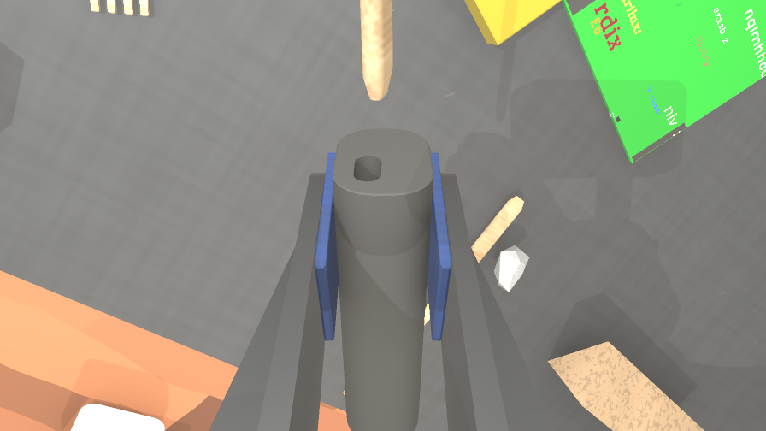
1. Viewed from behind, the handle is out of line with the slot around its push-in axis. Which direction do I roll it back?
Counterclockwise
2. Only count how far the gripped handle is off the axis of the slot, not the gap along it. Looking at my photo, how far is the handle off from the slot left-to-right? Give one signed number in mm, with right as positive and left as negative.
+2.1 mm
